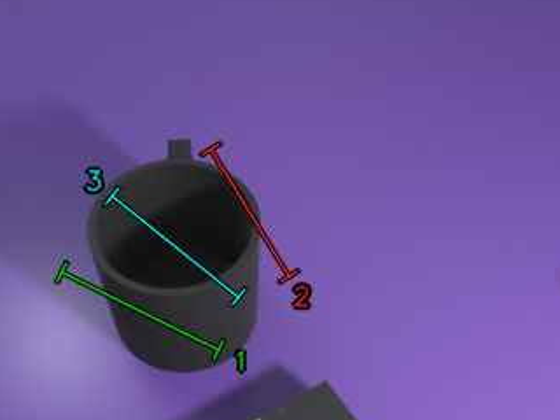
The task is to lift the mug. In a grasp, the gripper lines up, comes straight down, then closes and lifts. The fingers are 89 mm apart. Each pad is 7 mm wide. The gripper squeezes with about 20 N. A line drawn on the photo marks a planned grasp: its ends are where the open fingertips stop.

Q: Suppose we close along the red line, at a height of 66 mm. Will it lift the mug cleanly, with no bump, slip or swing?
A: No.
